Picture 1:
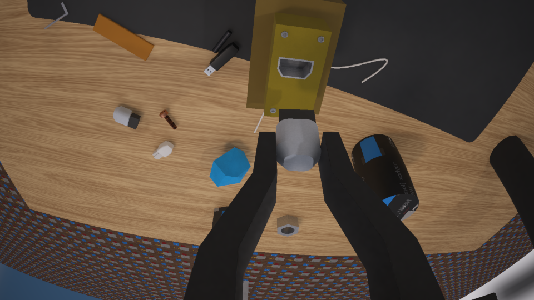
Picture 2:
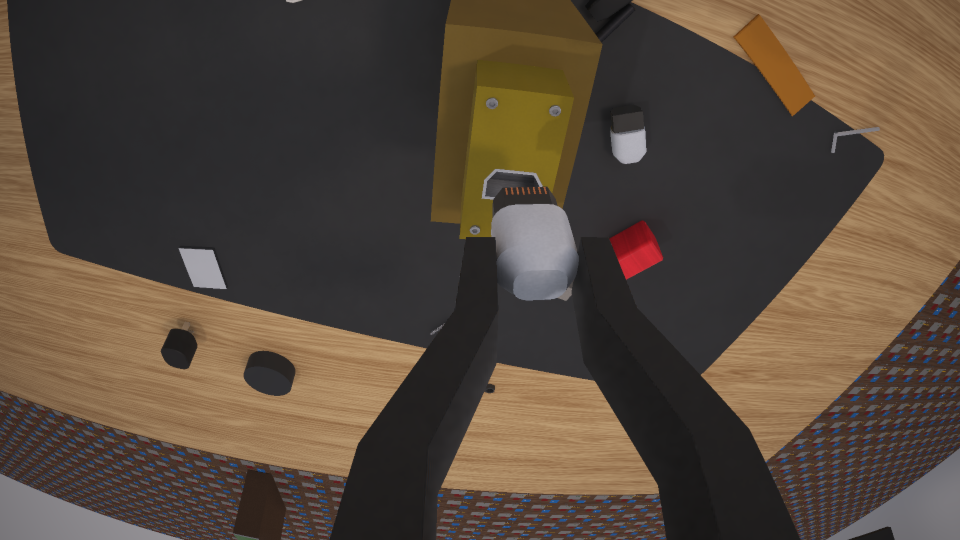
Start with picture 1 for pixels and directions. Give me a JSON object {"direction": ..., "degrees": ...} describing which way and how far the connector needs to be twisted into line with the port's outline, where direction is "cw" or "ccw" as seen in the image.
{"direction": "cw", "degrees": 6}

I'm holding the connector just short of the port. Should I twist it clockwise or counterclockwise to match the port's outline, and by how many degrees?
Clockwise, 6 degrees.

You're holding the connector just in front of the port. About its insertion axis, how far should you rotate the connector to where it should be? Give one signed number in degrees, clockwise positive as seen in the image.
+6°

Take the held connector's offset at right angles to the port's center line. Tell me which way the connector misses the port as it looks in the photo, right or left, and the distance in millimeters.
Left, 3.9 millimeters

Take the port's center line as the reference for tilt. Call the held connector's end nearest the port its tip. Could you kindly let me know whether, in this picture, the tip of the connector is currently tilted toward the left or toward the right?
The tip is tilted toward the right.

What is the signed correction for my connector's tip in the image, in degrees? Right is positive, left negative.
-3°

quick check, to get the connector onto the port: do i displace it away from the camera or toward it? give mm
toward the camera, 14.1 mm

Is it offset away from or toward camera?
Away

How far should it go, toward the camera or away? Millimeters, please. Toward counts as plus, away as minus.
+14.1 mm
